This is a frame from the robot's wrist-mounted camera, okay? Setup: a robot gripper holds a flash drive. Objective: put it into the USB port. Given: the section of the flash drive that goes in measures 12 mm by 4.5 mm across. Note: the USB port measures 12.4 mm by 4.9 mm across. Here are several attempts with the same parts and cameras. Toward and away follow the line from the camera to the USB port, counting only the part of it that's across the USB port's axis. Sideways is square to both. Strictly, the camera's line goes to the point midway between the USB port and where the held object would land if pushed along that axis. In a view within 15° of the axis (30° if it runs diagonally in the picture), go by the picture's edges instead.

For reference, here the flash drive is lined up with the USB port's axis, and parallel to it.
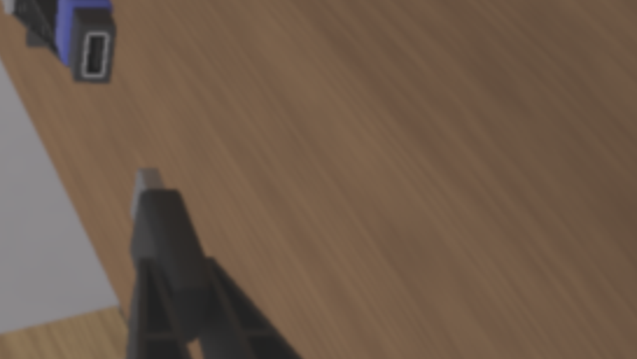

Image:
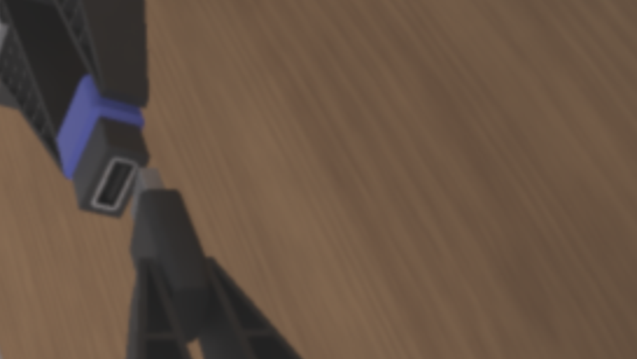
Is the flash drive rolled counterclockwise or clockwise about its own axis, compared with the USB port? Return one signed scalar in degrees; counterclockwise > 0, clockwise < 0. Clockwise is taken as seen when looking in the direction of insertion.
15
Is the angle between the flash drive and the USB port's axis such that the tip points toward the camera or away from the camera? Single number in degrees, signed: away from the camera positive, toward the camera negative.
2
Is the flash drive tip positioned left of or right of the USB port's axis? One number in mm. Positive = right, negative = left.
5.9
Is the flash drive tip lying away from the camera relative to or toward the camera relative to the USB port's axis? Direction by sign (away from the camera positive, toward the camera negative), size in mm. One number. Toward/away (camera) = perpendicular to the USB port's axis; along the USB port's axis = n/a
-1.2

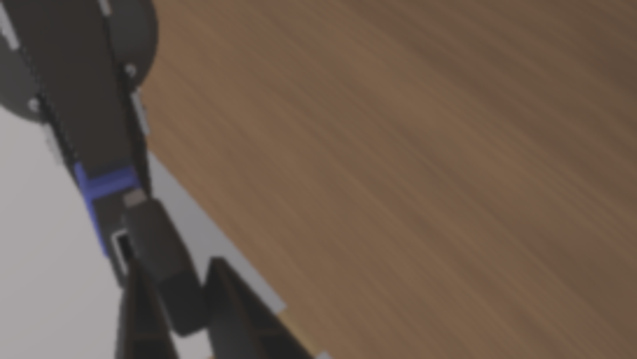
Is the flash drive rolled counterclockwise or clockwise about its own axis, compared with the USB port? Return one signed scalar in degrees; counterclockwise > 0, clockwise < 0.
3
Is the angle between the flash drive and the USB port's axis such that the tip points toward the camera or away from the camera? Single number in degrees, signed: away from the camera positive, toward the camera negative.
9
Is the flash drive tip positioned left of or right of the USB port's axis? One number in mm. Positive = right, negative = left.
4.8
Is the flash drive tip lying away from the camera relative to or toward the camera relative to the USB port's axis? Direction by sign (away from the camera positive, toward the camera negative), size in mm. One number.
-10.2

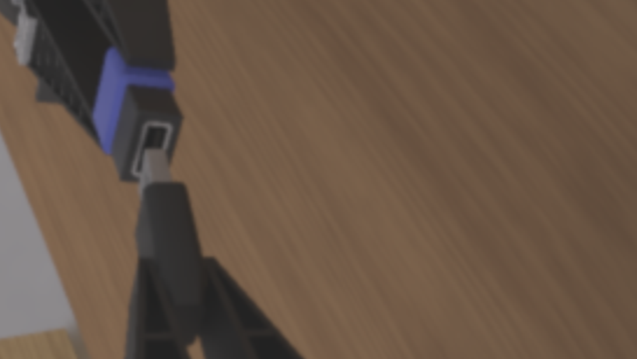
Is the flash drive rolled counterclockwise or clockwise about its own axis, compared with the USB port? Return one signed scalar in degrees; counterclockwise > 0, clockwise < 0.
9
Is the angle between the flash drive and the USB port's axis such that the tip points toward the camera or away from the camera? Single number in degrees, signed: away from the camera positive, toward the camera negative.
-10
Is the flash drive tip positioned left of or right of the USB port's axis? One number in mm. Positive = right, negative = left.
-1.5

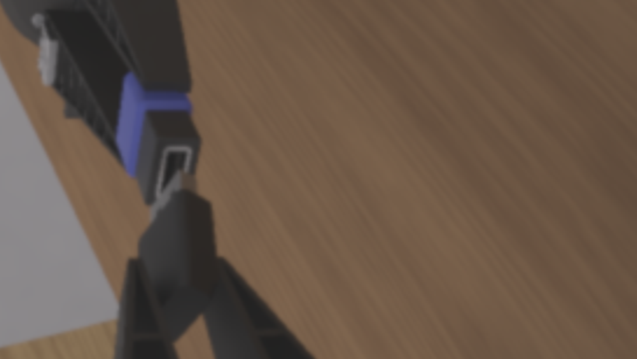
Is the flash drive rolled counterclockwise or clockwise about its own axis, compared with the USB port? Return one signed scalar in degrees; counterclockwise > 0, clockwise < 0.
-24
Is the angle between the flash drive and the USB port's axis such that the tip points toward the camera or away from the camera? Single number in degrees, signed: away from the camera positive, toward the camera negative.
6
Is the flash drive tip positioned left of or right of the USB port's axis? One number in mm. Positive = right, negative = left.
-1.6

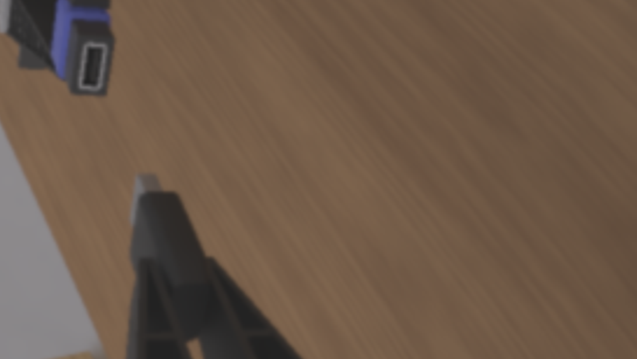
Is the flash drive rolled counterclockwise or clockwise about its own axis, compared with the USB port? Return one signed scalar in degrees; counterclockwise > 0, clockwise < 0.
2
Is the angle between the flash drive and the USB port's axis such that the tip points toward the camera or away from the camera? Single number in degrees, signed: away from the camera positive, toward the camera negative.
1
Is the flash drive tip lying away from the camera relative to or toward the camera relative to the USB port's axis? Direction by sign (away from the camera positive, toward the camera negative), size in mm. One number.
2.4

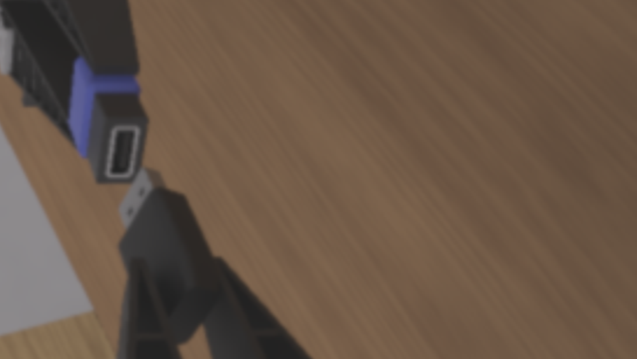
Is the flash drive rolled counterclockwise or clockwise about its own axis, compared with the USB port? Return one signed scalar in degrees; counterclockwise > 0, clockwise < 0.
-20
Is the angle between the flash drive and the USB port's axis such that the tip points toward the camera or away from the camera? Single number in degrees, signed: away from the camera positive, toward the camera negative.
0
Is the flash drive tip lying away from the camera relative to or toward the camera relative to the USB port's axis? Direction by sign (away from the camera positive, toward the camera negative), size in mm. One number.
-1.8
